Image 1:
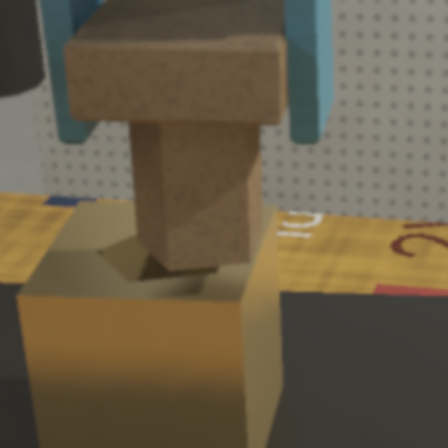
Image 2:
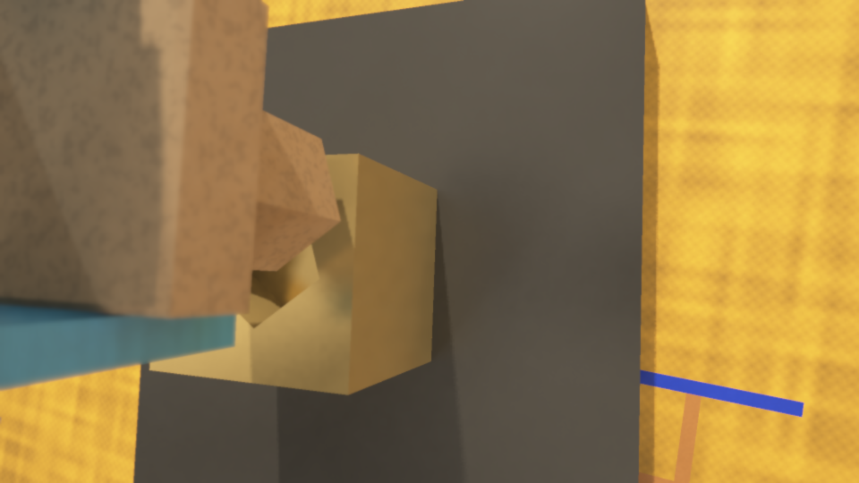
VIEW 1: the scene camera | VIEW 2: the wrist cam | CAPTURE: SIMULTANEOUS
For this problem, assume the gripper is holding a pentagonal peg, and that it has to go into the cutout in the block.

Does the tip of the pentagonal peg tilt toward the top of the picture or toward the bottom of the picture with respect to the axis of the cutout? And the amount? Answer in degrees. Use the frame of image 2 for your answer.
down, 1 degree

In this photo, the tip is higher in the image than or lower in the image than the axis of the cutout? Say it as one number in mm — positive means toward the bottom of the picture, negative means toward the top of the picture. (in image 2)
-11

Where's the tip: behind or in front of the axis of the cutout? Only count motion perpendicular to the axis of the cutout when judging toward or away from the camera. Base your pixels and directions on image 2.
in front

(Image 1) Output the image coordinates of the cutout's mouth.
(166, 253)

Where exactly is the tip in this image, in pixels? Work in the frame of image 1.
(202, 243)

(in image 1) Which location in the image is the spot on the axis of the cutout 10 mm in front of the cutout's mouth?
(162, 209)

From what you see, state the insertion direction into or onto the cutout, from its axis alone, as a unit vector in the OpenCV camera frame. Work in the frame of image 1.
[0.05, 0.83, 0.56]

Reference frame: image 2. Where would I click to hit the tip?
(280, 198)

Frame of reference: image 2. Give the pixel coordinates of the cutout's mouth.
(257, 252)

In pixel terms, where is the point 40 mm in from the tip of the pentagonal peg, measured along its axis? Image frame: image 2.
(94, 150)

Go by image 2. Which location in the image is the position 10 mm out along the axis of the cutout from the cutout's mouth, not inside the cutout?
(225, 250)

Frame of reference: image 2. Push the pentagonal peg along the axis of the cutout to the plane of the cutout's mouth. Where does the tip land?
(300, 203)

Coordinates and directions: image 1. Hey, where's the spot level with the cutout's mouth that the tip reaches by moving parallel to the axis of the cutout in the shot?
(204, 273)

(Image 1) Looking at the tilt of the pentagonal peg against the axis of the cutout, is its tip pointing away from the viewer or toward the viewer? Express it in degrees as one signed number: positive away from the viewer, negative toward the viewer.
0
